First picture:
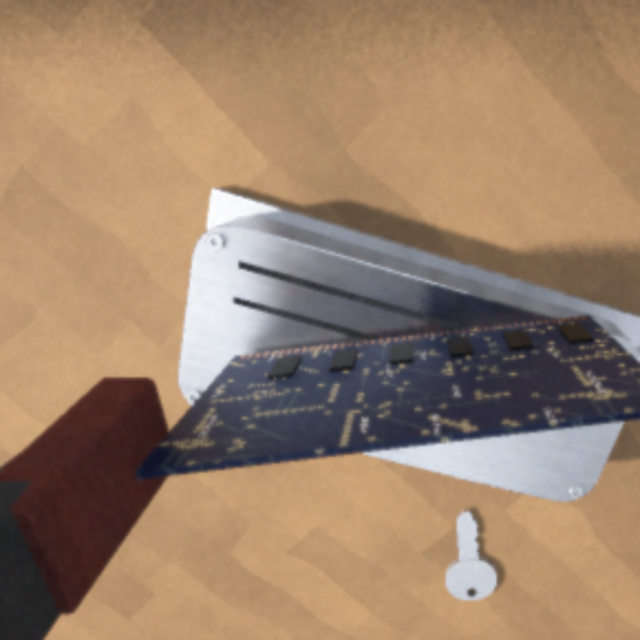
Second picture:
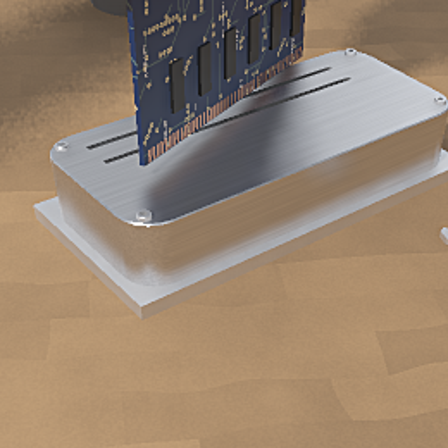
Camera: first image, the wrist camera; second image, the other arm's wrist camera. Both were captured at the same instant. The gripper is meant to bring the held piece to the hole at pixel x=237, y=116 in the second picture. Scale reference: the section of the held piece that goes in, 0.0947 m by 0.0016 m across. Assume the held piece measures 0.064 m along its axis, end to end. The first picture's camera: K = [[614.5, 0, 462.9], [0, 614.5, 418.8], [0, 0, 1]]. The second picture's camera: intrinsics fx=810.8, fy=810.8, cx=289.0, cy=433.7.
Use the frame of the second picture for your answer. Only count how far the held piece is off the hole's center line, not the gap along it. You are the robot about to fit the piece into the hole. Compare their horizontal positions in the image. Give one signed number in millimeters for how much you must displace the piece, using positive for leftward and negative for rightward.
-2.2 mm
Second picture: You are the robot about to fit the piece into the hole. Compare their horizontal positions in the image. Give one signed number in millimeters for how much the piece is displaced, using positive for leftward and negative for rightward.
+2.2 mm
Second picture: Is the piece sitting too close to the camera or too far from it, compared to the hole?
Too far
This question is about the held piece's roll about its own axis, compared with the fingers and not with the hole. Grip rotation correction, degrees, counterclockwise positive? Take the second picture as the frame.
-5°
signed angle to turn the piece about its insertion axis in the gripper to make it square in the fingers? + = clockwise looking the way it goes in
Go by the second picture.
+5°
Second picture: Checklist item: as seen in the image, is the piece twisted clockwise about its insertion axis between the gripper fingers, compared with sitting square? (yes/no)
No
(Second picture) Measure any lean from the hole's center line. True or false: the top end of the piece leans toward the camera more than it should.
False
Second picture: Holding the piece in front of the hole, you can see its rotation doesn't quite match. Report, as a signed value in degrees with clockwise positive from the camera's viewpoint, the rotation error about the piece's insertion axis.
-22 degrees
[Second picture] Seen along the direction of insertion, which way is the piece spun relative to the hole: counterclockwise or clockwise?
It's spun counterclockwise.
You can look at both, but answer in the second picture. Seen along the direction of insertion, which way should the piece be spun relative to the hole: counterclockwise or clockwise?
It should be spun clockwise.
